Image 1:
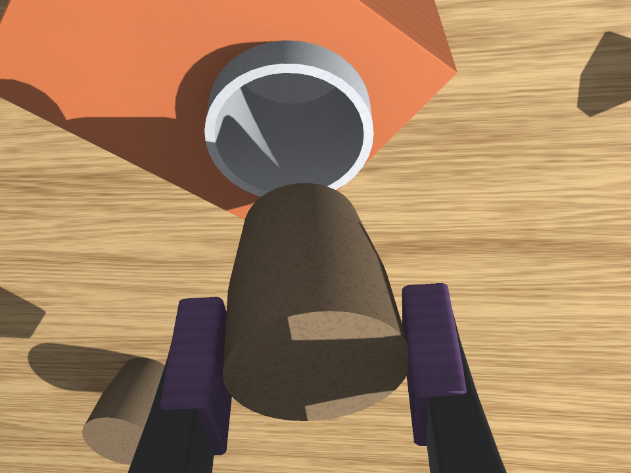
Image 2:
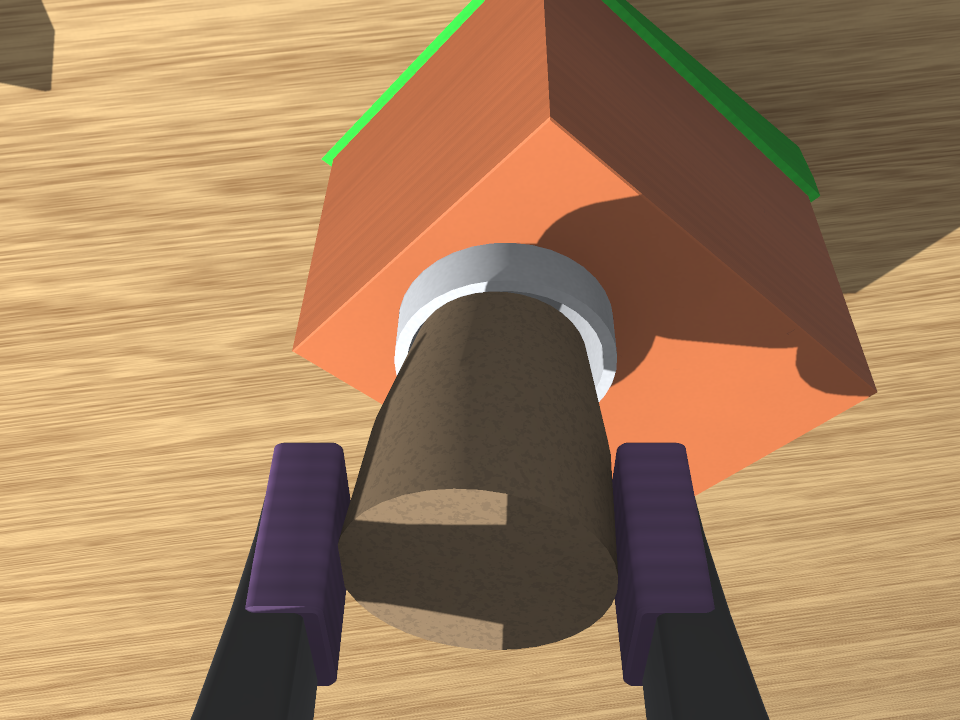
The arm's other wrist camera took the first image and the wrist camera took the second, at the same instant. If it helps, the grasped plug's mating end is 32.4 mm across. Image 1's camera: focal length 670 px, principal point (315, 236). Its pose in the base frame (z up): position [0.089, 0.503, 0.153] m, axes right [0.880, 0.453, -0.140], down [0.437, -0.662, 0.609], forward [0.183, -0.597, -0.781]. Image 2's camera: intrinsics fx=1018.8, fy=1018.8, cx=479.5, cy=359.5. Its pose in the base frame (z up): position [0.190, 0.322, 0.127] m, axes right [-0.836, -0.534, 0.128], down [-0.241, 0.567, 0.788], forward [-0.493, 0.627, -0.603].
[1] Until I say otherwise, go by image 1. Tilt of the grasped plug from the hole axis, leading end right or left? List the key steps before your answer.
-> Leading end at (301, 226)
30 mm back along its center line: (313, 334)
If it were straight, that would be at (301, 336)
The difference has a component of 11.9 px right
At about 5.24 px/mm, that's 11.9 / 5.24 = 2.3 mm
Its back end leans asin(2.3 / 30) = 4° that way, so its leading end points left
Answer: Left

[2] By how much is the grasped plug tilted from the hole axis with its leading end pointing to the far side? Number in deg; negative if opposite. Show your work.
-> If it were straight, the grasped plug would be seen about 44° from end-on
It's seen about 44° from end-on
Its back end leans 44 - 44 = 0°
Answer: 0

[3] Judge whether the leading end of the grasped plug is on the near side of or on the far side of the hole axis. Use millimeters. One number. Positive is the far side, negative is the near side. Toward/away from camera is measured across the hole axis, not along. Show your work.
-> Image 1: leading end at (301, 226), hole at (289, 138)
Image 2: leading end at (501, 356), hole at (505, 365)
Let g be the gap along the axis, d the offset away from image 1's camera, and s the offset to the right in image 1
s ≈ 2.6 mm
In image 1 it looks 19.4 mm out along the axis: 0.6 g + 0.8 d - 0.01 s = 19.4
In image 2 it looks -1.3 mm out along the axis: 0.71 g - 0.7 d - 0.09 s = -1.3
Solving: g = 12.9 mm, d = 14.6 mm
Answer: 14.6

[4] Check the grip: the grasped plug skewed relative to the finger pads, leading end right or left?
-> Left

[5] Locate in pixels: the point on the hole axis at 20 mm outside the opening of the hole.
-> (288, 198)

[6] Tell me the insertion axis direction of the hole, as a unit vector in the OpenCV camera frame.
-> [-0.02, -0.71, 0.71]

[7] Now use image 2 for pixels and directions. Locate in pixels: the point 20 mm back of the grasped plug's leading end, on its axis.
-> (488, 460)

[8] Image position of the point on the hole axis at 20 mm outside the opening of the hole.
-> (505, 457)

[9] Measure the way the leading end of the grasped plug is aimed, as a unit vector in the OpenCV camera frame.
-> [0.10, -0.70, 0.71]

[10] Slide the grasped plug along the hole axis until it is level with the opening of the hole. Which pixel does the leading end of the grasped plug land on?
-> (501, 298)

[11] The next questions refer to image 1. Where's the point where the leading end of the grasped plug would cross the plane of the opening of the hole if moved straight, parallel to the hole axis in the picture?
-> (300, 188)
